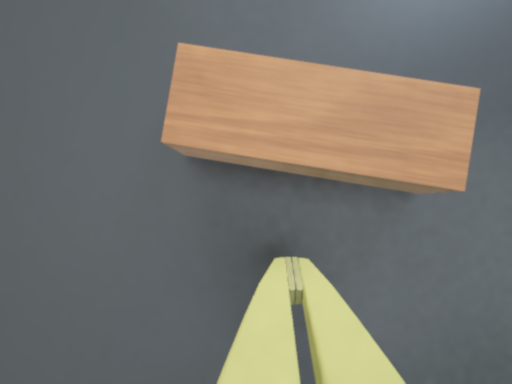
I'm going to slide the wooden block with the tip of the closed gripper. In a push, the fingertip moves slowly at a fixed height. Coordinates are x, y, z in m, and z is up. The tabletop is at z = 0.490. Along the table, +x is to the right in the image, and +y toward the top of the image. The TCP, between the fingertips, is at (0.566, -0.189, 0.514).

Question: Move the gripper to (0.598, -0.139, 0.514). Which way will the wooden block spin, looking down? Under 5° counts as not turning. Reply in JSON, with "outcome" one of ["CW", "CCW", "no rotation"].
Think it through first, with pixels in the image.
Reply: The push goes from (290, 263) to (371, 133).
In the image, it goes mostly up.
The center of mass is at (311, 126).
The push's line passes right of the center of mass.
Pushing up, right of the center of mass, turns it counterclockwise.
Answer: {"outcome": "CCW"}
